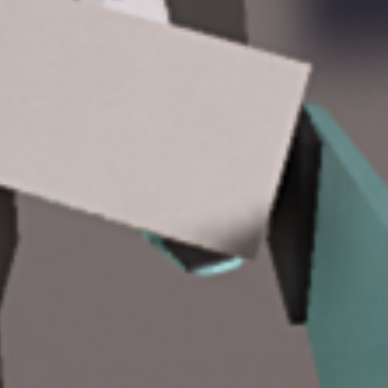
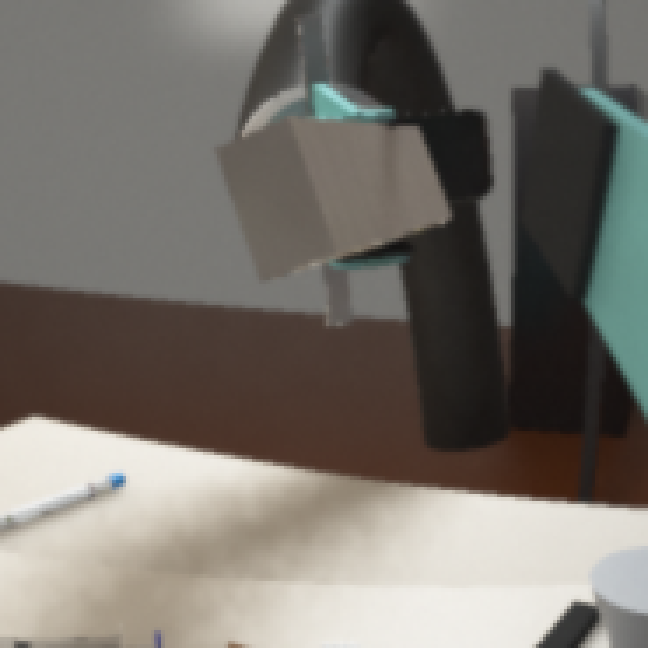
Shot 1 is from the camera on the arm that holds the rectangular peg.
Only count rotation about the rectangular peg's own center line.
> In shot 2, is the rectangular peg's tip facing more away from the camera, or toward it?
toward
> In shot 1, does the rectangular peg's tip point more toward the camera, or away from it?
away
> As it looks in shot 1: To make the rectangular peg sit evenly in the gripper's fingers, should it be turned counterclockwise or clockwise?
counterclockwise
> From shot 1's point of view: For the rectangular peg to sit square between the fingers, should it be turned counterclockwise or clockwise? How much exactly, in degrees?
counterclockwise, 17°
